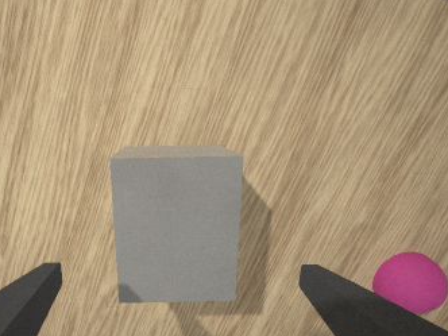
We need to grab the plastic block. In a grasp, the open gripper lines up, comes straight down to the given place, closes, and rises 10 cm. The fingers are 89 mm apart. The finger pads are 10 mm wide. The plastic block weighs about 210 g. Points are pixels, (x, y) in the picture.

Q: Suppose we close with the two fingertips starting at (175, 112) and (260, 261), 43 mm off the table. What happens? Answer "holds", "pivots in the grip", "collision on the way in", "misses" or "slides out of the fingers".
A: slides out of the fingers
